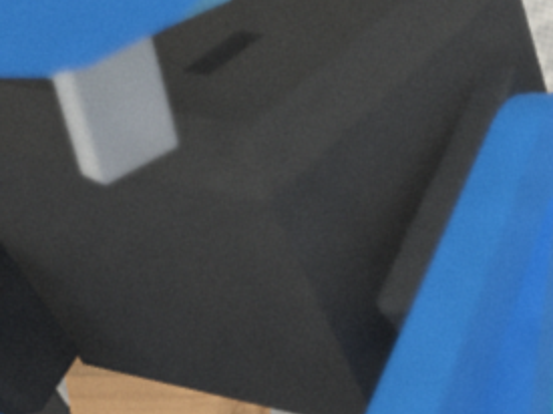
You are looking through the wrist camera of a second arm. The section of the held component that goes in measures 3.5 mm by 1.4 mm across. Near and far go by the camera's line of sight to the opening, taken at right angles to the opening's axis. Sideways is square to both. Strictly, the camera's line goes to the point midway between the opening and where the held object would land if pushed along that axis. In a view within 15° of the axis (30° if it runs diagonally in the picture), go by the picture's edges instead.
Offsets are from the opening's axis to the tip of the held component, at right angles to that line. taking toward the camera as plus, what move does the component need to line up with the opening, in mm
-8.2 mm
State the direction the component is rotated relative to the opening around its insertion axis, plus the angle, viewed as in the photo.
clockwise, 8.0°
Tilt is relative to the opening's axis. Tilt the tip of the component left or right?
Right
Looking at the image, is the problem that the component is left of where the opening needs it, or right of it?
It's left of it.
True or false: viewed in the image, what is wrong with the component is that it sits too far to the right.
False
